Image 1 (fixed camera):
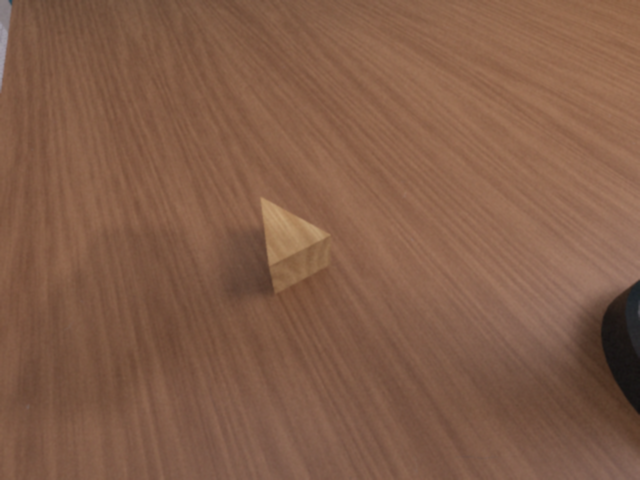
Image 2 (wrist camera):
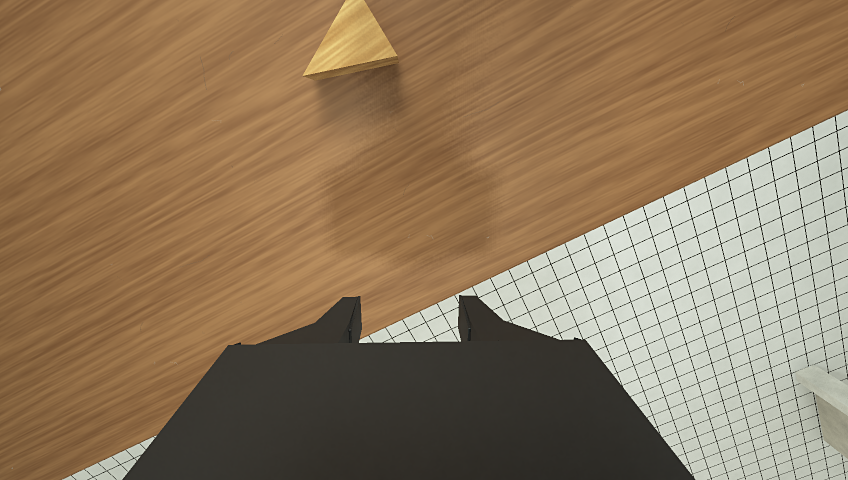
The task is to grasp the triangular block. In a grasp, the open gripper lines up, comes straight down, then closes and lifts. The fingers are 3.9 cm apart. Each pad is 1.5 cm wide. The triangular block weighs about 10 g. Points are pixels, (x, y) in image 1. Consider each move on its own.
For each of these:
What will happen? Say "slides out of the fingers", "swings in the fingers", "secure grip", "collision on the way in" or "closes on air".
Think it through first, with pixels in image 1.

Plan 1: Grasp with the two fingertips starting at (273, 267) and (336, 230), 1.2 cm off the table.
Way in: a finger hits the triangular block at (266, 248).
Answer: collision on the way in

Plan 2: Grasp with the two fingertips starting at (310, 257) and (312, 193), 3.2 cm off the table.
Way in: clear.
Between the pads: nothing. They close 0.7 cm short of it.
Answer: closes on air

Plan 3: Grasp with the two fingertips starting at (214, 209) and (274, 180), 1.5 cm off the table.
Way in: clear.
Between the pads: nothing. They close 0.9 cm to the side of it.
Answer: closes on air
